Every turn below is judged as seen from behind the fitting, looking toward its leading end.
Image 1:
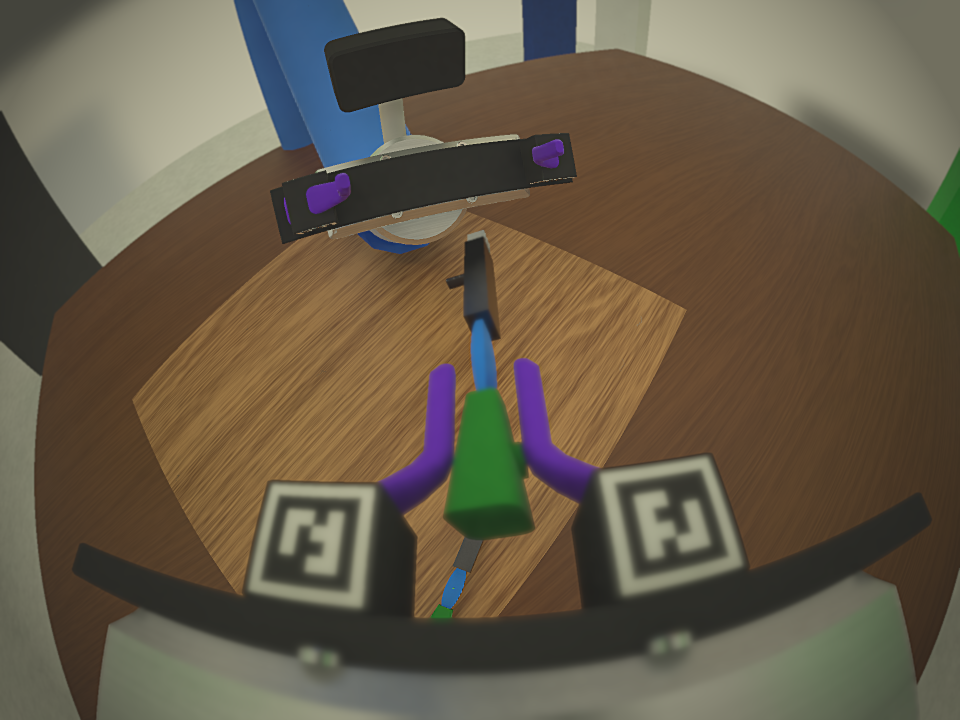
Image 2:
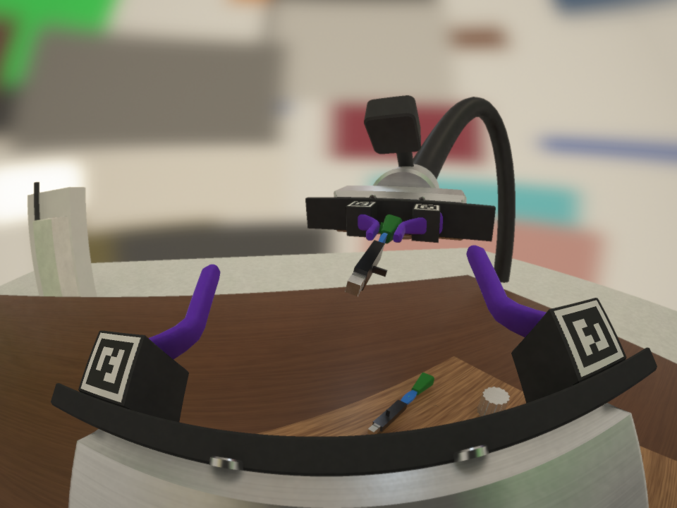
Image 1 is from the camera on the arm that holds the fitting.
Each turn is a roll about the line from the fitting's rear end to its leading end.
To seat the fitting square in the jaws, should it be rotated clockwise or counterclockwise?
clockwise
